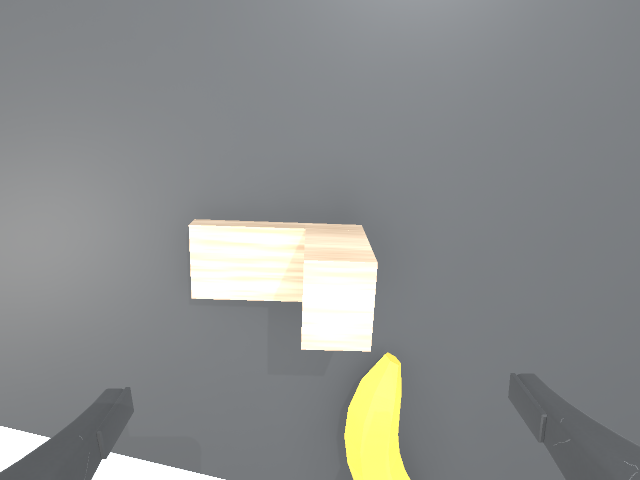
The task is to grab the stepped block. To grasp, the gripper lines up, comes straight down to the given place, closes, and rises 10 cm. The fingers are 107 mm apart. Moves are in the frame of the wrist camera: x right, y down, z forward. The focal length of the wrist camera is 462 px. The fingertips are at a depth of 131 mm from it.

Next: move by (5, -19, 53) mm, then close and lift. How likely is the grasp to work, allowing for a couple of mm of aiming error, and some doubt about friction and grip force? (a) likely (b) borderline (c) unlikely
b
